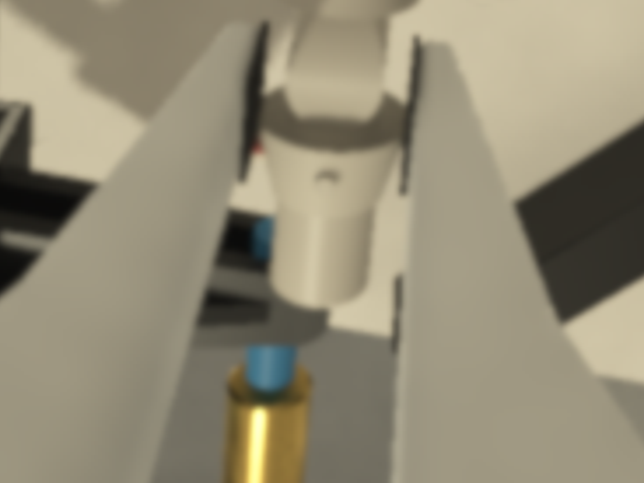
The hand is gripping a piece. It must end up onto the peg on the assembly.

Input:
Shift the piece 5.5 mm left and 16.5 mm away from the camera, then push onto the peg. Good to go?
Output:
Yes. It's already straight, so go ahead.
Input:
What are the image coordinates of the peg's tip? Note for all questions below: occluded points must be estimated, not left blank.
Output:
[281, 222]
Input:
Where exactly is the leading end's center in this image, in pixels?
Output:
[320, 280]
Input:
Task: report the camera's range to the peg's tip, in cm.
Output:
20.4 cm
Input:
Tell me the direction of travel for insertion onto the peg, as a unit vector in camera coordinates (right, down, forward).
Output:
[-0.15, 0.91, 0.39]
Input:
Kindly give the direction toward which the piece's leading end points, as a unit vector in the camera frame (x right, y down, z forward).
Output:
[-0.15, 0.91, 0.39]
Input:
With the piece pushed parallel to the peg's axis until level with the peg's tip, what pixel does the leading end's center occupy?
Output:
[318, 297]
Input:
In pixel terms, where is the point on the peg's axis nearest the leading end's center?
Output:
[282, 206]
